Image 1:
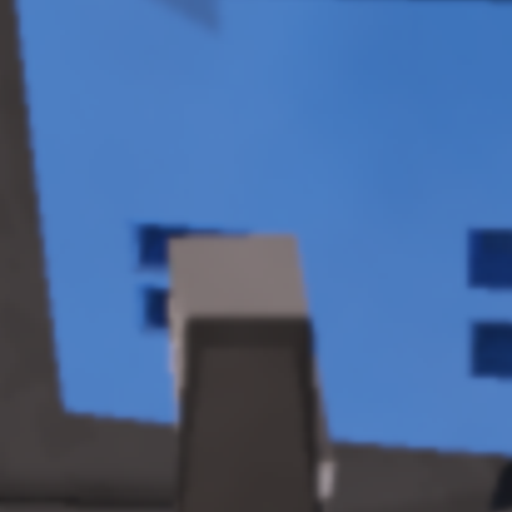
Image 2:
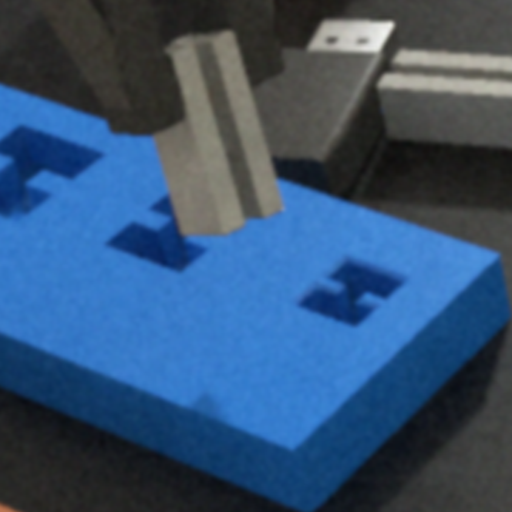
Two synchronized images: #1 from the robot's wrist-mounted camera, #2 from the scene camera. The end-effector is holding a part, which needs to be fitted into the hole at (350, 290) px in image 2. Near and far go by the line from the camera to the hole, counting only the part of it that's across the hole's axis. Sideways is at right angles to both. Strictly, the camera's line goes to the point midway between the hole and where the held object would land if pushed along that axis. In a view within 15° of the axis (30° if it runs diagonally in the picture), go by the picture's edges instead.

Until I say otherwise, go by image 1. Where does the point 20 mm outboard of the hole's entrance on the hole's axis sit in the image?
x=117, y=398
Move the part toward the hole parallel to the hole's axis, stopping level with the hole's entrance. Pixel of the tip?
x=283, y=196
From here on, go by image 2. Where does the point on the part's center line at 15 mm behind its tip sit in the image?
x=202, y=116
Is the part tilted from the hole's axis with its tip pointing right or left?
Right
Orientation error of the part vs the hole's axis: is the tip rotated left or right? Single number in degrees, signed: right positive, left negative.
2
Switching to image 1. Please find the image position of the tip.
x=231, y=279
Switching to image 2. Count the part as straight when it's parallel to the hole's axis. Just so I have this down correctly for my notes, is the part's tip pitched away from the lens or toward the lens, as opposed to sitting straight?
Toward
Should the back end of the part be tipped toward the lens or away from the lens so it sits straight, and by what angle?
Toward the lens, 25°
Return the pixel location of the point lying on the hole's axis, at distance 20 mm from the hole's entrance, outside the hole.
x=322, y=173
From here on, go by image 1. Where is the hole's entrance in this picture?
x=195, y=283
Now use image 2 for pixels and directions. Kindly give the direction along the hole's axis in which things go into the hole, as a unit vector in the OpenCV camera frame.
[0.08, 0.85, 0.53]
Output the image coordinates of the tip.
x=233, y=224
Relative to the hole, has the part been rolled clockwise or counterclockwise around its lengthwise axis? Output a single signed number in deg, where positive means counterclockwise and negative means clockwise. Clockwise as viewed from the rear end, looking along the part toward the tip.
-6
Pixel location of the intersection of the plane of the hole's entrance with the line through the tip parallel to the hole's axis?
x=256, y=313
